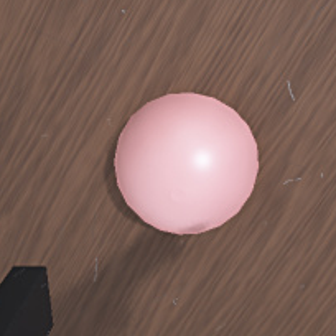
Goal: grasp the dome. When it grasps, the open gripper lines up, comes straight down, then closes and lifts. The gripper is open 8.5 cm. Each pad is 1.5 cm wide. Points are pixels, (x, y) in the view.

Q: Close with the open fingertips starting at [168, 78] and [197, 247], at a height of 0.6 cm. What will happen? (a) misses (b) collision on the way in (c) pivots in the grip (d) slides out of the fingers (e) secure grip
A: e
